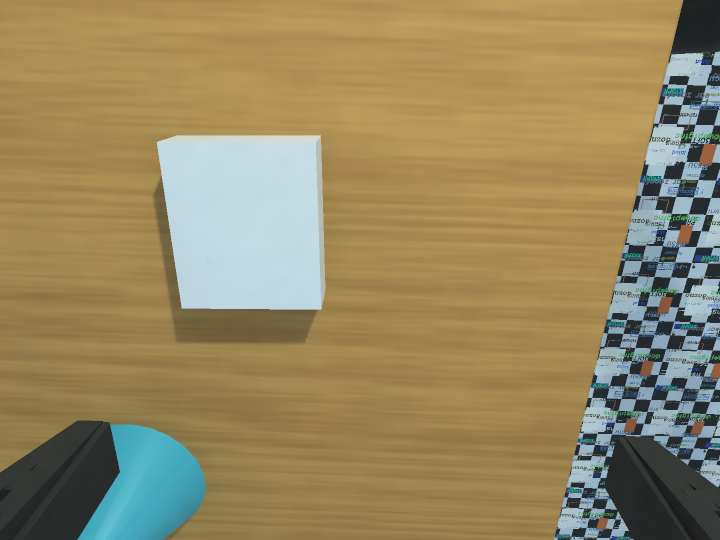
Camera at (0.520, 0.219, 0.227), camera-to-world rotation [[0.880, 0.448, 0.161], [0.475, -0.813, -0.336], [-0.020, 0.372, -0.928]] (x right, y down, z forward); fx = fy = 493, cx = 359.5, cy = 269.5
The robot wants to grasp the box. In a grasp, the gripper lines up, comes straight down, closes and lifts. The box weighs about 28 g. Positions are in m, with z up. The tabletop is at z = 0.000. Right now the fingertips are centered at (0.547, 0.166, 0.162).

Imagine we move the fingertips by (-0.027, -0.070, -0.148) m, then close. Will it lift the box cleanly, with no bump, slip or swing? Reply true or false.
false

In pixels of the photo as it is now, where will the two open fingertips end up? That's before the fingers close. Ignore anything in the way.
(164, 310) and (334, 314)

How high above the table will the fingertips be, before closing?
0.014 m
